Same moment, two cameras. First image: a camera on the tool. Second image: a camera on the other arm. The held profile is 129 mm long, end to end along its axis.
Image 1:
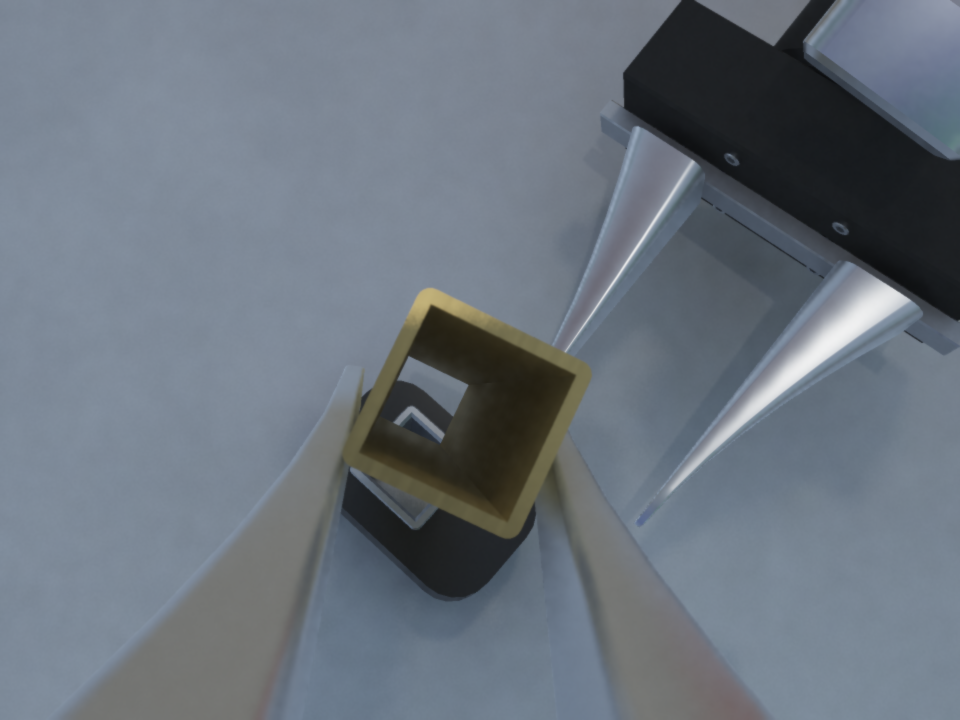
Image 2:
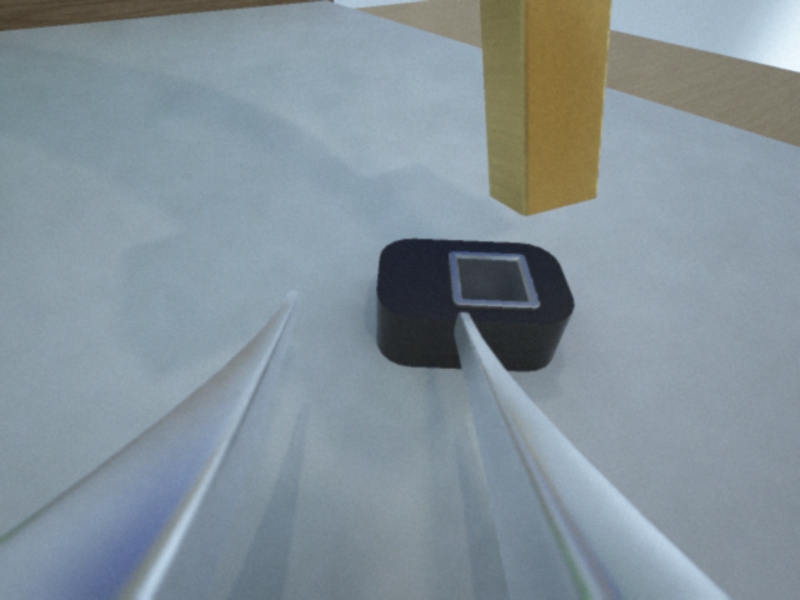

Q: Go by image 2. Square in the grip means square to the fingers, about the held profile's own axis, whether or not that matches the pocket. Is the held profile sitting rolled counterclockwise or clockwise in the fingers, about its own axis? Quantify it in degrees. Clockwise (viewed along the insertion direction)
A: clockwise, 18.4°

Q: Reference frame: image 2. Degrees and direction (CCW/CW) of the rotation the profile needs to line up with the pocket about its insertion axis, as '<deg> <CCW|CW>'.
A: 17.4 CW

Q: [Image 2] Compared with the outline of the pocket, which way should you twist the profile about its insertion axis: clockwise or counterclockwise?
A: Twist it clockwise.

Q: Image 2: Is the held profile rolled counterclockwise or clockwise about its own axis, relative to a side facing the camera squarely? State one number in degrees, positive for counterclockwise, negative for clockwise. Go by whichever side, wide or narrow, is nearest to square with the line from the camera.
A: 31.0

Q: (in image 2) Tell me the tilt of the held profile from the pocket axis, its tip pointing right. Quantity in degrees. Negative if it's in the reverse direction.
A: 14.3

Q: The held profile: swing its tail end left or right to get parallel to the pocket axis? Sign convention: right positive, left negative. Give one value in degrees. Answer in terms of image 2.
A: 14.3

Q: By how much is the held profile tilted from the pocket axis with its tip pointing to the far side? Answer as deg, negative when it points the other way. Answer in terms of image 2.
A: -8.0

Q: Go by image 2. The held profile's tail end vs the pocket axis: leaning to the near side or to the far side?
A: far side

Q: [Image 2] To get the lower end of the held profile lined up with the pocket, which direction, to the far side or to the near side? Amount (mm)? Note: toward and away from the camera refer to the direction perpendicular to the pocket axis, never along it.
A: far side, 6.5 mm
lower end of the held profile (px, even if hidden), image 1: [424, 400]
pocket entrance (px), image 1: [413, 466]
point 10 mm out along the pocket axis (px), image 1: [414, 458]
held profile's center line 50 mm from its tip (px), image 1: [433, 403]
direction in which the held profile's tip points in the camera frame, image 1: [-0.10, 0.04, 0.99]
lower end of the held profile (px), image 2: [540, 196]
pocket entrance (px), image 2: [491, 276]
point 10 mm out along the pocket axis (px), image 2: [497, 252]
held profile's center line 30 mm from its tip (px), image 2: [541, 67]
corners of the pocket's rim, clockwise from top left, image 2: [457, 256], [517, 258], [529, 300], [462, 297]
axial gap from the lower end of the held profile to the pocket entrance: 35.1 mm
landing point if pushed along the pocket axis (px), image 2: [511, 295]
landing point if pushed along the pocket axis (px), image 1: [420, 433]

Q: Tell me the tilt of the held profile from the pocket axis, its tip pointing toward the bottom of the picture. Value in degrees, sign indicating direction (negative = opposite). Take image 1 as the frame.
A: -16.3

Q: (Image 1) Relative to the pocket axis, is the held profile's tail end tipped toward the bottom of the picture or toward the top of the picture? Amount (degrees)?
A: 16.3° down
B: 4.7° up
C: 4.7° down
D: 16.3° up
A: A

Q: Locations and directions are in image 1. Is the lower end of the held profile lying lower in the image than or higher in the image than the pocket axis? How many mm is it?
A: higher, 9.7 mm

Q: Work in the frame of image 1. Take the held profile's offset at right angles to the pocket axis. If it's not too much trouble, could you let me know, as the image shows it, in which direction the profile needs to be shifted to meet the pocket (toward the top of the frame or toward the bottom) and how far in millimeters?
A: Toward the bottom of the frame, 9.7 mm
